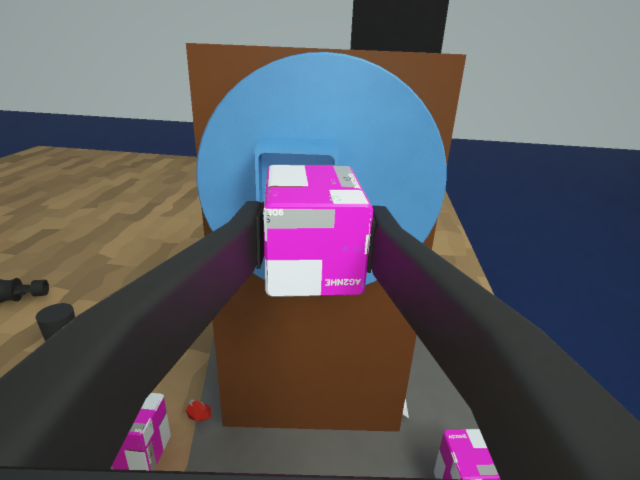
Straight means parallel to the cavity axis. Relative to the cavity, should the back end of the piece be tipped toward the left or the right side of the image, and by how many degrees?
Toward the left side, 5 degrees
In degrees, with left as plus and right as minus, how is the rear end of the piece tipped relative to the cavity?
-5°
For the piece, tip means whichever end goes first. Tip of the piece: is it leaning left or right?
Left.
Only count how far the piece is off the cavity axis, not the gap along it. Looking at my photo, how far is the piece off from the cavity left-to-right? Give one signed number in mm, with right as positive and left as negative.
+6 mm
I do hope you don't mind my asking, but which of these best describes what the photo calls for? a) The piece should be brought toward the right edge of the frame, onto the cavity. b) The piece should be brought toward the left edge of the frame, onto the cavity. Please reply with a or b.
b
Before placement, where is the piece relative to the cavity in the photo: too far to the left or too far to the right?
It's too far to the right.
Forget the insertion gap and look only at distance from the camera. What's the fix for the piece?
Move it away from the camera.
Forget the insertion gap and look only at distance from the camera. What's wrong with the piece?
Too close to the camera.
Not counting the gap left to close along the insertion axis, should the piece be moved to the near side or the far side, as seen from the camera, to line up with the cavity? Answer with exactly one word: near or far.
far
